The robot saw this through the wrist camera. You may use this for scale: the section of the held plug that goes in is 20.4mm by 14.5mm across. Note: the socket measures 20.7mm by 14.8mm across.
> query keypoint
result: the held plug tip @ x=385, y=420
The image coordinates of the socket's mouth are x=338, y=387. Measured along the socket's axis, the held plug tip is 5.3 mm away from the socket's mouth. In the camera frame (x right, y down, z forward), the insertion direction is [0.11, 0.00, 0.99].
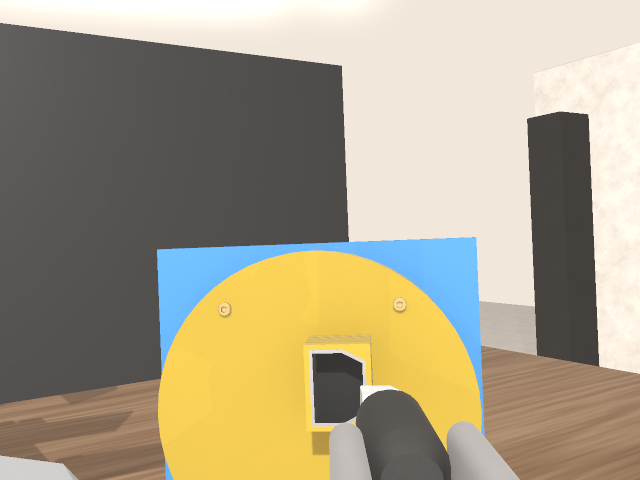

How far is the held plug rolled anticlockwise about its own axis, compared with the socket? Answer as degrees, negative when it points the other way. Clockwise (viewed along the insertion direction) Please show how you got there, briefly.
Across its tip, its midline runs from x=360, y=421 to x=411, y=420
Matched to the socket, that would run from x=360, y=421 to x=411, y=419
So it's rolled about 1° clockwise
Answer: -1
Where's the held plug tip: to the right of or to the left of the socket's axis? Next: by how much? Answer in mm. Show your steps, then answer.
Tip at x=385, y=420, socket at x=338, y=387
Gap along the axis ≈ 5.3 mm
Pushed straight in, it lands at x=385, y=415
Its miss has a component of 49.8 px to the right
Scale that way ≈ 3.4 px/mm
Offset = 49.8 / 3.4 = 14.6 mm
Answer: 14.6 mm right
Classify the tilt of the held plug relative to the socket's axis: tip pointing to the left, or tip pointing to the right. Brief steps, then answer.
Tip at x=385, y=420
30 mm back along its center line: x=399, y=457
If it were straight, that would be at x=387, y=458
The difference has a component of 11.8 px to the right
At about 4.24 px/mm, that's 11.8 / 4.24 = 2.8 mm
Its rear end leans asin(2.8 / 30) = 5° that way, so its tip points to the left
Answer: Left
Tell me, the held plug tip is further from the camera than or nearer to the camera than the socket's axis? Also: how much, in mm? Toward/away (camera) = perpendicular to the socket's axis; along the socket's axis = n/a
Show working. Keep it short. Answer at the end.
Tip at x=385, y=420, socket at x=338, y=387
Gap along the axis ≈ 5.3 mm
Pushed straight in, it lands at x=385, y=415
Its miss has a component of 21.3 px further from the camera
Scale that way ≈ 3.37 px/mm
Offset = 21.3 / 3.37 = 6.3 mm
Answer: 6.3 mm further
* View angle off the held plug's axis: 17°
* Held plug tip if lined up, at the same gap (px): x=337, y=392
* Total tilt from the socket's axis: 5°
